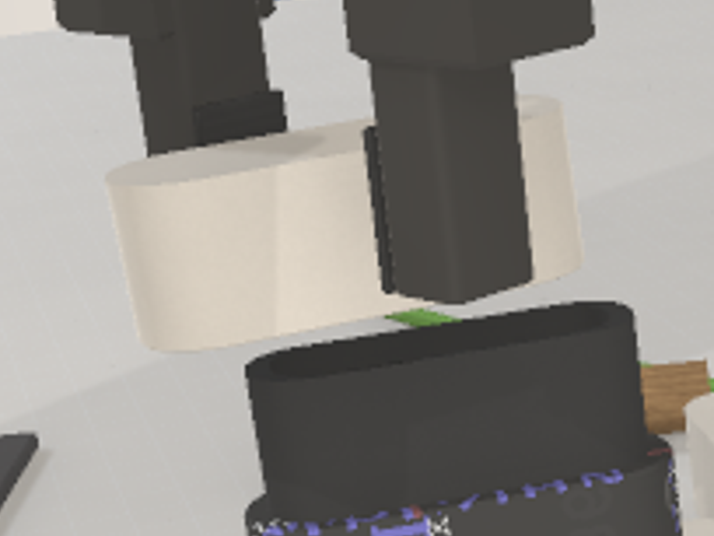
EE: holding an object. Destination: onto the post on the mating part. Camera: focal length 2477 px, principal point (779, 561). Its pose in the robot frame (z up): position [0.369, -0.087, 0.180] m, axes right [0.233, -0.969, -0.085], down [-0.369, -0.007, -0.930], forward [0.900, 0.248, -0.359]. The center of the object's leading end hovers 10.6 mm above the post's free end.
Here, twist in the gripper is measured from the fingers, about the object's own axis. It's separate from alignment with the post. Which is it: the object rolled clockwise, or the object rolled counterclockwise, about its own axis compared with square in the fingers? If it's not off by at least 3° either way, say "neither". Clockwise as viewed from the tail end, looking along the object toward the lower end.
clockwise
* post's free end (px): (441, 339)
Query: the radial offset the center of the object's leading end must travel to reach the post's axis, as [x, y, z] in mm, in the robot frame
[16.1, -3.3, 0.0]
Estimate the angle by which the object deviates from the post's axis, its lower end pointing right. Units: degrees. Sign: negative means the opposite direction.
1
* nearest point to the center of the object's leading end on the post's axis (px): (431, 266)
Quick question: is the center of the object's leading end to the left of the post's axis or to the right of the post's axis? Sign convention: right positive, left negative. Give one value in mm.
-9.5
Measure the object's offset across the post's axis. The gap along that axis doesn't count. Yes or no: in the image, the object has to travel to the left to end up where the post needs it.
No
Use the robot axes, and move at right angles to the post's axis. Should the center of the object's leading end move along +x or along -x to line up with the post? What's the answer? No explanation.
+x
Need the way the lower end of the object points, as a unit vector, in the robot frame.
[0.00, -0.02, -1.00]
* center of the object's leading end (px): (365, 298)
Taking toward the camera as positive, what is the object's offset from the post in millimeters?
13.4 mm
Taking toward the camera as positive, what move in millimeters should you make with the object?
-13.4 mm
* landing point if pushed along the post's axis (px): (377, 374)
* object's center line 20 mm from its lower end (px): (340, 151)
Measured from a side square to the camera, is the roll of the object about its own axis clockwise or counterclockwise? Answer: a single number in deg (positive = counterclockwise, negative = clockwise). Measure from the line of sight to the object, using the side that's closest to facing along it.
10
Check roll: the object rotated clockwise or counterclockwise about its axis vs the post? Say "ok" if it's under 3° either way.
counterclockwise
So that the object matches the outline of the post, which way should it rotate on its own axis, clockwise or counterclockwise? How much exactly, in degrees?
clockwise, 4°
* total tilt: 1°
